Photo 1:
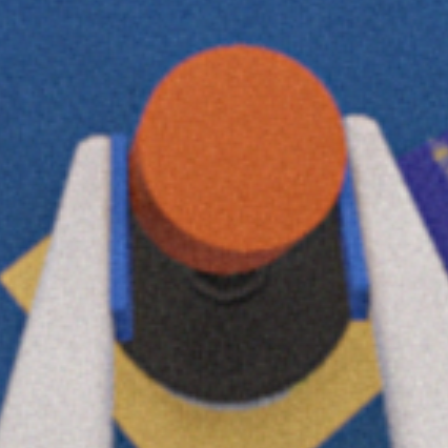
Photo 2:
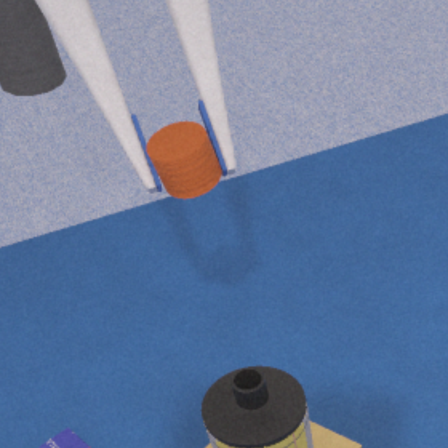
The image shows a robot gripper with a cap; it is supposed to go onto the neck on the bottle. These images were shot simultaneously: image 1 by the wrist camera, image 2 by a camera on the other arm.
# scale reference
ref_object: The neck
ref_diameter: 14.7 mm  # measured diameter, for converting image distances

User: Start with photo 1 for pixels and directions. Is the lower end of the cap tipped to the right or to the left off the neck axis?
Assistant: Left

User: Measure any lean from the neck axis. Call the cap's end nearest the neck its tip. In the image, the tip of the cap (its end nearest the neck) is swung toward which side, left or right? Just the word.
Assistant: left

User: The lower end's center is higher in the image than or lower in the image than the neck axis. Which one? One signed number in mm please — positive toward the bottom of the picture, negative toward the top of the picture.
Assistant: 5

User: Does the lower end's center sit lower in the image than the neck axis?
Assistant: Yes
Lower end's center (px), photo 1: (222, 178)
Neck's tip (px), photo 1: (226, 255)
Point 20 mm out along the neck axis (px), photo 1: (224, 237)
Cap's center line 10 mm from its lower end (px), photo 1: (238, 155)
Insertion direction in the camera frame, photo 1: [0.00, 0.21, 0.98]
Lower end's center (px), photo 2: (193, 179)
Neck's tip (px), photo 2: (247, 379)
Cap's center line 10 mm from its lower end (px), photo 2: (181, 151)
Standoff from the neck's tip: 91 mm
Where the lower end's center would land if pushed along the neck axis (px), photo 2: (242, 372)
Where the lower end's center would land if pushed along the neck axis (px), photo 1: (234, 282)

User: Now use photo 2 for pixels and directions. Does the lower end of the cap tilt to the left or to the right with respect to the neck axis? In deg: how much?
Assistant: 10 degrees right

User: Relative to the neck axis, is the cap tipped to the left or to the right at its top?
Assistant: Left

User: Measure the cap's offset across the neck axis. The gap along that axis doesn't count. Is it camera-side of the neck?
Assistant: No.
